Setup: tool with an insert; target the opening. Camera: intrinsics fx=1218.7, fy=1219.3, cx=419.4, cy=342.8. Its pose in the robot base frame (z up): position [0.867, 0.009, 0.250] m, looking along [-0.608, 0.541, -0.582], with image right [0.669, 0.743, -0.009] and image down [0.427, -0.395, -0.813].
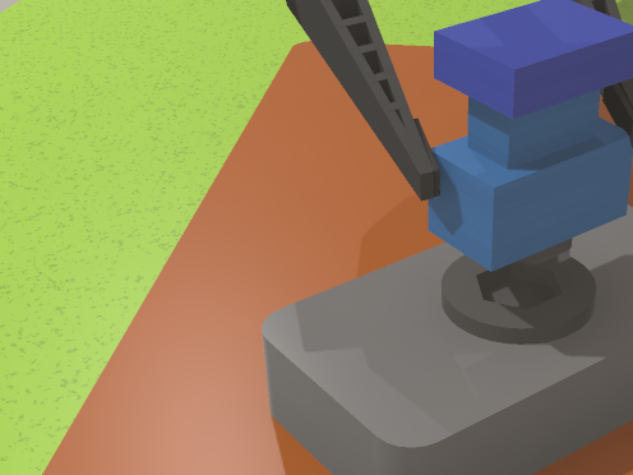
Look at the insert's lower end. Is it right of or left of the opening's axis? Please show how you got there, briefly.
Lower end at [527, 241], opening at [518, 284]
Gap along the axis ≈ 16.0 mm
Pushed straight in, it lands at [525, 284]
Its miss has a component of 6.6 px right
Scale that way ≈ 3.12 px/mm
Offset = 6.6 / 3.12 = 2.1 mm
=> right

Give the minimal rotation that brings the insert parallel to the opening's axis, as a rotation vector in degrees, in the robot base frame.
[0, 0, 0]

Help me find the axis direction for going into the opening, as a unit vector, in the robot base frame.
[0.00, 0.00, -1.00]

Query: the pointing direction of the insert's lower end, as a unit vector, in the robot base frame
[0.00, 0.00, -1.00]

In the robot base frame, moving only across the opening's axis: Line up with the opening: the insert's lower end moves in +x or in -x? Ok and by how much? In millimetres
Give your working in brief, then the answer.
Move right ≈ -2.1 mm, along [0.74, 0.68, 0.00]
Move away from the camera ≈ 0.1 mm, along [-0.68, 0.74, 0.00]
x: -2.1 × 0.74 + 0.1 × -0.68 = -1.6 mm
=> -x, 1.6 mm

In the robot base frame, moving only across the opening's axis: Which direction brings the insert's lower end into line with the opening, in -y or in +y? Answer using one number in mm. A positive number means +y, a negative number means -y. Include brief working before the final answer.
Move right ≈ -2.1 mm, along [0.74, 0.68, 0.00]
Move away from the camera ≈ 0.1 mm, along [-0.68, 0.74, 0.00]
y: -2.1 × 0.68 + 0.1 × 0.74 = -1.4 mm
=> -1.4

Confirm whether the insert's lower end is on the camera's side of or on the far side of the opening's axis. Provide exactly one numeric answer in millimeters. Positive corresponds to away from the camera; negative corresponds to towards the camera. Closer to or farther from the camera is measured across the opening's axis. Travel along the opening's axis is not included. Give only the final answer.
-0.1

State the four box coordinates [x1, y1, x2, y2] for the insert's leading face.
[487, 221, 567, 263]

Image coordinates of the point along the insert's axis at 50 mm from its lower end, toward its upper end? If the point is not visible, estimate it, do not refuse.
[534, 92]

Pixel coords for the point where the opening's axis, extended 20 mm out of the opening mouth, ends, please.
[521, 230]

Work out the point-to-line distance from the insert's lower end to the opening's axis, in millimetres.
2.1 mm
